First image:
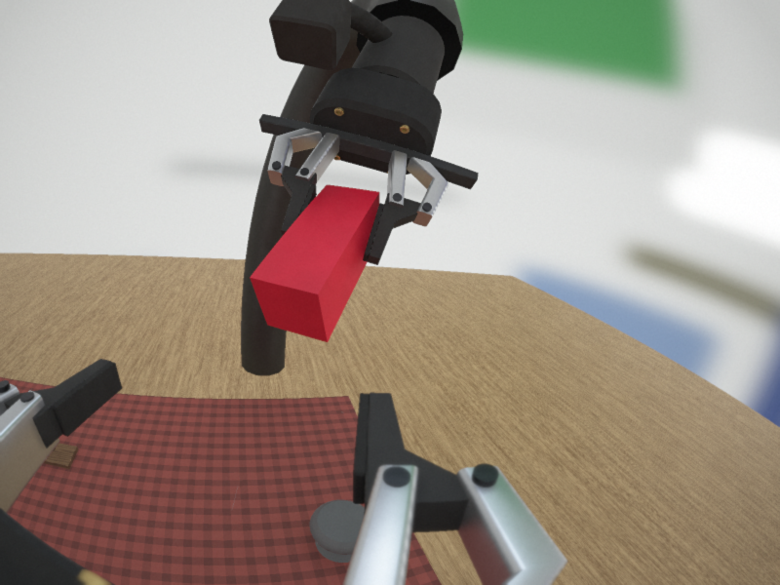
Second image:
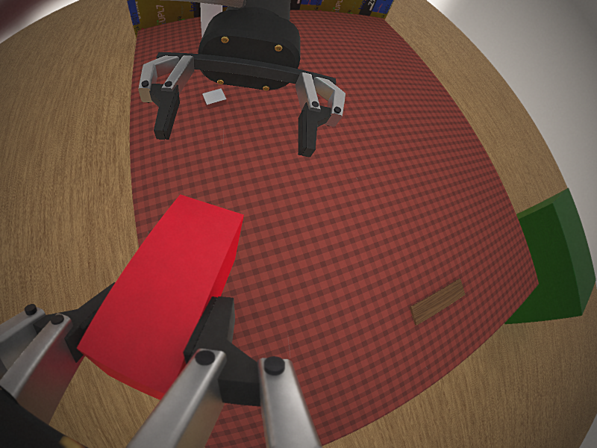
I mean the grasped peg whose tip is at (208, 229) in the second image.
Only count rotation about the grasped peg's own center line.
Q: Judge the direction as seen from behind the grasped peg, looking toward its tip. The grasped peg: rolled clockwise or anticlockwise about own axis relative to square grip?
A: clockwise

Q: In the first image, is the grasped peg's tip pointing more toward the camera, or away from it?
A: toward

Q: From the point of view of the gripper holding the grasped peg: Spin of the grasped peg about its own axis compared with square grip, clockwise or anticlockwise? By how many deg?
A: clockwise, 13.5°
